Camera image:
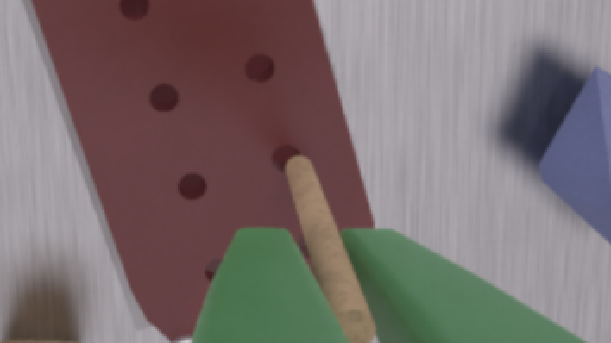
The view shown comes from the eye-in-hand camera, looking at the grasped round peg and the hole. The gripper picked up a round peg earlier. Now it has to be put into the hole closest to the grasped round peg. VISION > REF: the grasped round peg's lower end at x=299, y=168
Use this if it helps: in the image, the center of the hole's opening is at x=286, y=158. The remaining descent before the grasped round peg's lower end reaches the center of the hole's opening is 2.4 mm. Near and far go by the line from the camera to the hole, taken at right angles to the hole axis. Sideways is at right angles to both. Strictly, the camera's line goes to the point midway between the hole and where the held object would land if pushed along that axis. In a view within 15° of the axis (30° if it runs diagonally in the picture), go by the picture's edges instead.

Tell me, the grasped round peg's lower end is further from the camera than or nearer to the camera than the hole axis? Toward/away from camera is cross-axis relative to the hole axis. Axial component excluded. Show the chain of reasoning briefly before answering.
Tip at x=299, y=168, hole at x=286, y=158
Gap along the axis ≈ 2.4 mm
Pushed straight in, it lands at x=296, y=163
Its miss has a component of 9.0 px further from the camera
Scale that way ≈ 6.12 px/mm
Offset = 9.0 / 6.12 = 1.5 mm
Answer: Further
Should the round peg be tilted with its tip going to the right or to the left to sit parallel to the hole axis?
Left
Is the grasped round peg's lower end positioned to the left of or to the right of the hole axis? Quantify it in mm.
Right, 1.0 mm
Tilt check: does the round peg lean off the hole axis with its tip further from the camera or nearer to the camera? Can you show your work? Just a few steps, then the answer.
If it were straight, the round peg would be seen about 22° from end-on
It's seen about 15° from end-on
Its rear end leans 22 - 15 = 7° nearer to the camera, so its tip points further from the camera
Answer: Further
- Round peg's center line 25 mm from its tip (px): x=315, y=216
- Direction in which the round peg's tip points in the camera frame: [0.13, -0.17, 0.98]
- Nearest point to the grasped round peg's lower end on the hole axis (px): x=288, y=163
